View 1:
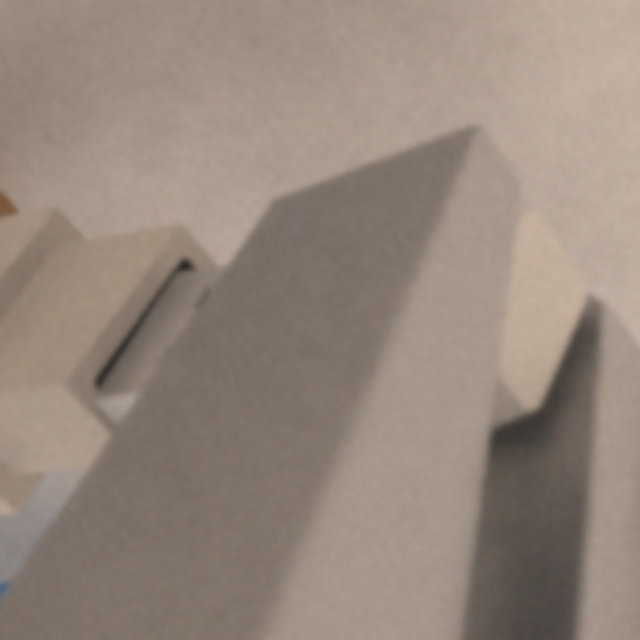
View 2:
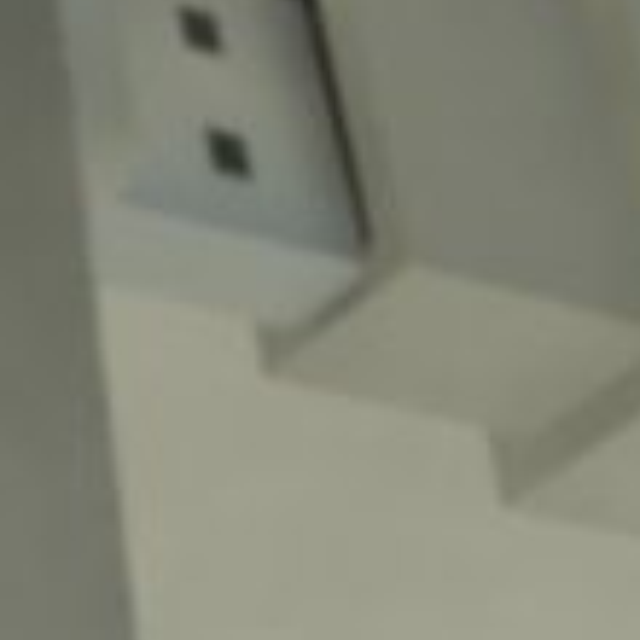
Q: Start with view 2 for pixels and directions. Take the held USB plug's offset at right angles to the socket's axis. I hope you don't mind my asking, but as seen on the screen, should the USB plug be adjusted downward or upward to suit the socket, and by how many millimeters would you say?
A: Upward, 1.0 mm
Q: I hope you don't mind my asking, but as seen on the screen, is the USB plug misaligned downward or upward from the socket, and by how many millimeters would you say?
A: Downward, 1.0 mm
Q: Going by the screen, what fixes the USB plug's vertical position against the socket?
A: Bring it higher
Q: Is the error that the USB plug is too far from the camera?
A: No
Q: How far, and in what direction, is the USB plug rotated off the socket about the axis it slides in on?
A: 2 degrees counterclockwise
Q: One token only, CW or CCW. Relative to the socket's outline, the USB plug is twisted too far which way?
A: CCW
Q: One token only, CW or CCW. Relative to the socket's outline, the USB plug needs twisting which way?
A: CW
